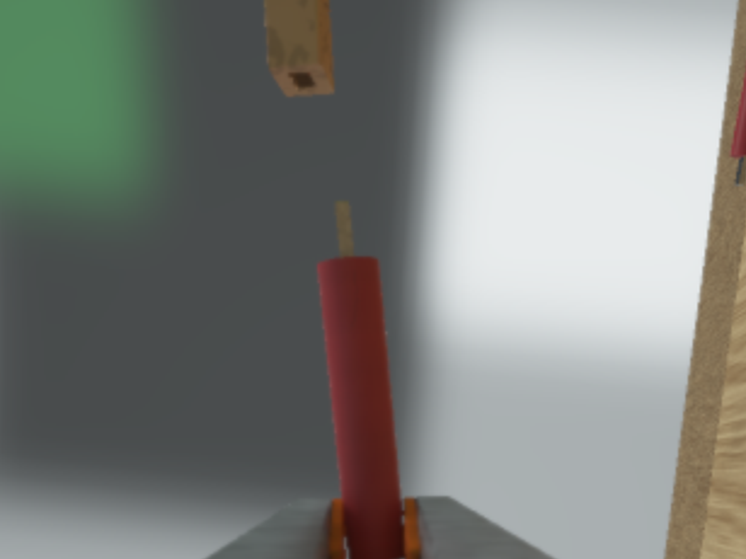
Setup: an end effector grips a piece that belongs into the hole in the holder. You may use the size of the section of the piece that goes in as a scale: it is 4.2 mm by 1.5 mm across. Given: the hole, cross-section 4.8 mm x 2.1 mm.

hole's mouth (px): (302, 81)
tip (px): (342, 205)
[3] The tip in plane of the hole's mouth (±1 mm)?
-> no
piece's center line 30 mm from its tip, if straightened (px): (356, 474)
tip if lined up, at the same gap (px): (309, 194)
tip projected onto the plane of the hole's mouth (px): (336, 97)
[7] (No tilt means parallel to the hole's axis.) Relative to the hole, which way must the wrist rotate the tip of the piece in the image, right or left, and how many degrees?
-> Right, 2.8 degrees
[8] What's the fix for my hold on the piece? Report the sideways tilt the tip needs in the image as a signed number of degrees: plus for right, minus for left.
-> 2.8°
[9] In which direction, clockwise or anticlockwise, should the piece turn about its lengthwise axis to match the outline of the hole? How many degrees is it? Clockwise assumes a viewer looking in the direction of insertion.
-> Can't tell exactly from this view: somewhere between 17.0° clockwise and 14.0° anticlockwise. I'd look again from closer, or from another side.
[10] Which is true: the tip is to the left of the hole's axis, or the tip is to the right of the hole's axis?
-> right
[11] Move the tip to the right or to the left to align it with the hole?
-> left
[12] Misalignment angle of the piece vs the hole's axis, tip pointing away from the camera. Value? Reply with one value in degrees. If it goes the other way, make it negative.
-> +0.6
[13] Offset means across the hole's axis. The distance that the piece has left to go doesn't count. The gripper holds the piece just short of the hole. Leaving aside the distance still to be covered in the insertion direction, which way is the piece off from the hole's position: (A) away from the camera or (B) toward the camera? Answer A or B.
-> A
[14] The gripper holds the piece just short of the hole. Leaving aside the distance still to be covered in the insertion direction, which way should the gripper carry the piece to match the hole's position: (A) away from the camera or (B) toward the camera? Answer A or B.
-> B
